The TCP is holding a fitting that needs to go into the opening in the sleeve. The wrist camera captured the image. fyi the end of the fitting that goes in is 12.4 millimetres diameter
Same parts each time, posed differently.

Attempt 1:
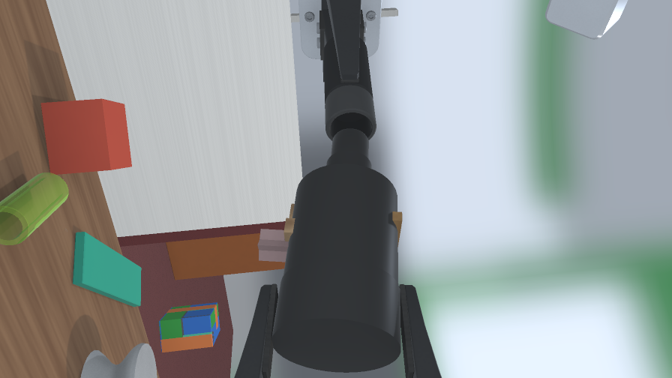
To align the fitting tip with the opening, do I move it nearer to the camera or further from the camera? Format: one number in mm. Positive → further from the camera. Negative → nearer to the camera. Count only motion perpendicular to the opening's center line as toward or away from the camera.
-3.1
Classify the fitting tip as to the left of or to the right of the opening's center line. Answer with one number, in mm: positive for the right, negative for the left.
-0.4
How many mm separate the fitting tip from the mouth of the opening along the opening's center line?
2.8 mm

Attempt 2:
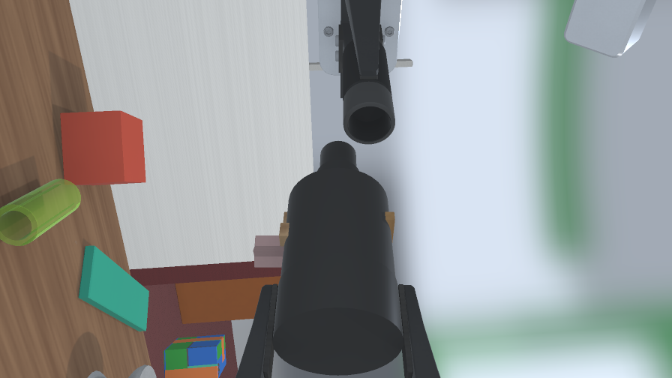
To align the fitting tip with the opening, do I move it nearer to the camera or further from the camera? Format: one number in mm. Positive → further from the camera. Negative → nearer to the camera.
-12.0
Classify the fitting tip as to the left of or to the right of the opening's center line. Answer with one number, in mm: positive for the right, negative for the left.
-10.9
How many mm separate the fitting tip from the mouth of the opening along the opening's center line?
0.1 mm

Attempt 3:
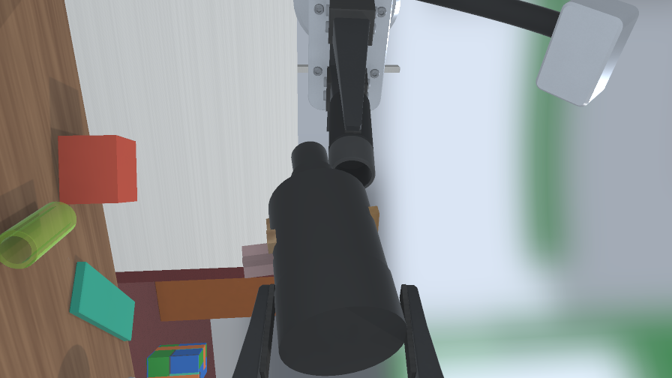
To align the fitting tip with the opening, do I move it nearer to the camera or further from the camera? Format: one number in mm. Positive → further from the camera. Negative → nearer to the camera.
11.2
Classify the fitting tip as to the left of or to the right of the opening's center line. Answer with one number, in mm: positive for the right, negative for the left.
-15.4
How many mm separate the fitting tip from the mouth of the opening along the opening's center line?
2.1 mm

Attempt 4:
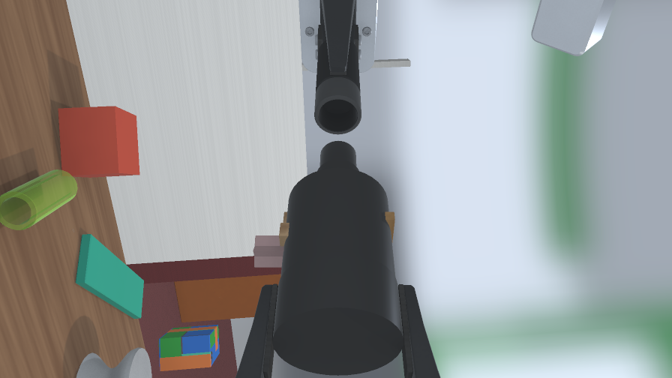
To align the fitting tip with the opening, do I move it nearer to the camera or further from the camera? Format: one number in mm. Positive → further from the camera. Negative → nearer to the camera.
-4.8
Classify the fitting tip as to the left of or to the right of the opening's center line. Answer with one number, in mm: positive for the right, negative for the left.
0.1
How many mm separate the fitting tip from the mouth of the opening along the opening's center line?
15.9 mm

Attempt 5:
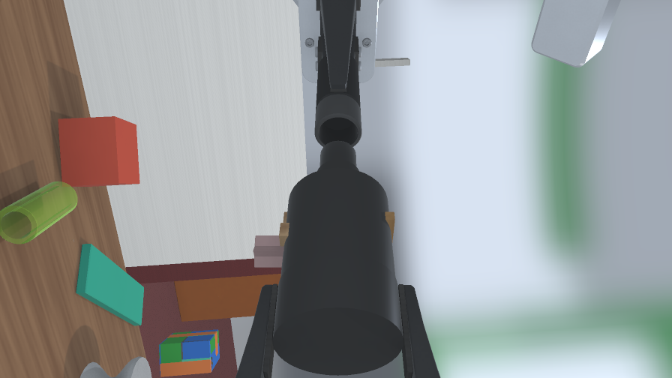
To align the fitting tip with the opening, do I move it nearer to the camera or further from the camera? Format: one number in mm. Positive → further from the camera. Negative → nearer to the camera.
-0.1
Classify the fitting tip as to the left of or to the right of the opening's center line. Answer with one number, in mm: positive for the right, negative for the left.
0.0
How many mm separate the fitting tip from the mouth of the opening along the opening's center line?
11.6 mm
